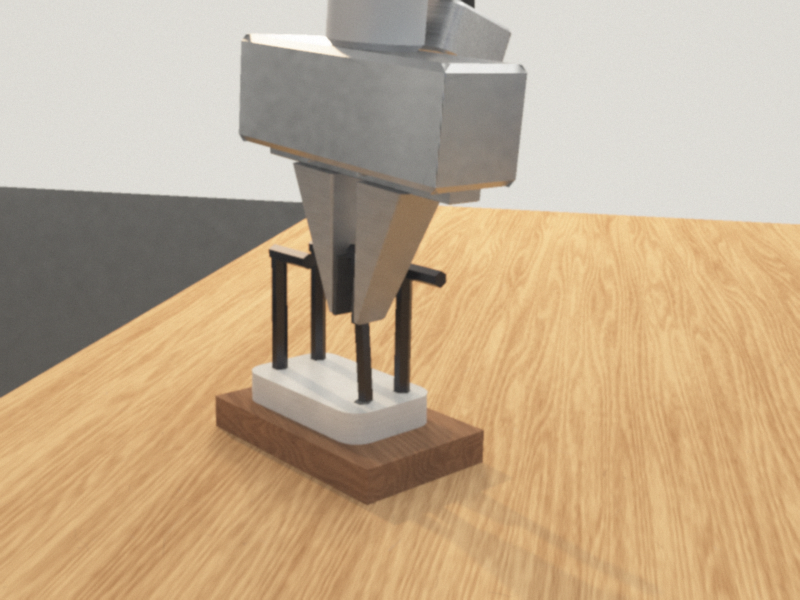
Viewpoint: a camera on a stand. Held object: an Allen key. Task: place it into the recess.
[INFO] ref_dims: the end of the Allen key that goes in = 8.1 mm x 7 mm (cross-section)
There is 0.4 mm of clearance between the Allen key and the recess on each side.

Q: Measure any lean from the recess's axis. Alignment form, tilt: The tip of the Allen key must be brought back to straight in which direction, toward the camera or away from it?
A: The tip must be brought back 4° away from the camera.
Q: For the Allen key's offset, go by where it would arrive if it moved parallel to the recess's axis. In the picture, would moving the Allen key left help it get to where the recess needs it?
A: Yes
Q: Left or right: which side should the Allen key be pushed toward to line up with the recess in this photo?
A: left
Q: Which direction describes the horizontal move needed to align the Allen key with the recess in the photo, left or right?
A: Left
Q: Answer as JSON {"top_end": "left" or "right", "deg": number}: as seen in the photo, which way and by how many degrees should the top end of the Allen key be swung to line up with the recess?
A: {"top_end": "right", "deg": 4}
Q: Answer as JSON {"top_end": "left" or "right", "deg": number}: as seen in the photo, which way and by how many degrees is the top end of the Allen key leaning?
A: {"top_end": "left", "deg": 4}
